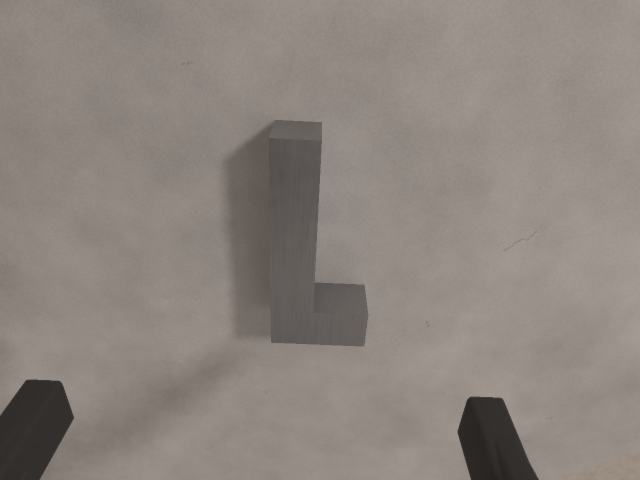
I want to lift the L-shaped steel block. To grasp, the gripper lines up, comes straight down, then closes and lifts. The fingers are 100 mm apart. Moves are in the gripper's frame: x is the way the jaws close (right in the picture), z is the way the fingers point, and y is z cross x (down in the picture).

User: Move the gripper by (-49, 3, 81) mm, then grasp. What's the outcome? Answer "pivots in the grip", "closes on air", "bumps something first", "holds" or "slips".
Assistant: bumps something first
